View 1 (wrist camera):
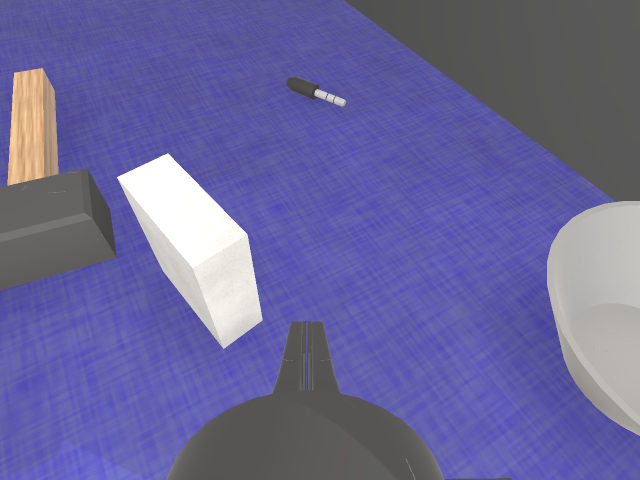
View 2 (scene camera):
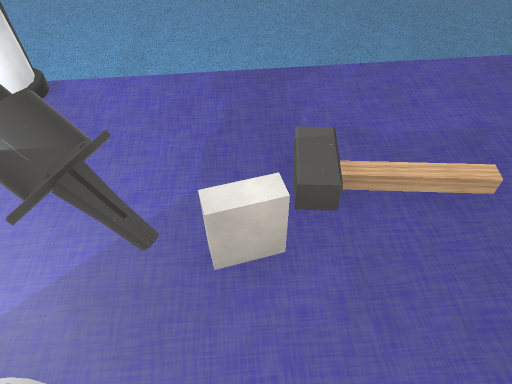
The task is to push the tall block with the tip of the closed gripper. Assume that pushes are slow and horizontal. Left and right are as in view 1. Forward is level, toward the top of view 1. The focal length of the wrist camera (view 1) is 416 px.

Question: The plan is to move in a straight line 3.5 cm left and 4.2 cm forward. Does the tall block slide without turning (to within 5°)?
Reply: No.

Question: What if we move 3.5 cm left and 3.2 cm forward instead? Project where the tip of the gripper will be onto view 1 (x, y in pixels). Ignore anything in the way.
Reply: (232, 273)

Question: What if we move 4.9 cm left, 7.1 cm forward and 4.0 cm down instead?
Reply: (227, 253)

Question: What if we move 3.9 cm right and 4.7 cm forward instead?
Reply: (387, 249)

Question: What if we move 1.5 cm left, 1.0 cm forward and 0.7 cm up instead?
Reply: (272, 306)

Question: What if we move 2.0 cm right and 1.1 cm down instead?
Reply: (350, 348)

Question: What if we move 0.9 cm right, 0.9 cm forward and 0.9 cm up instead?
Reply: (329, 307)

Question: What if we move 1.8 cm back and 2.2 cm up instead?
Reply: (306, 359)

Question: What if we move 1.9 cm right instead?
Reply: (351, 337)
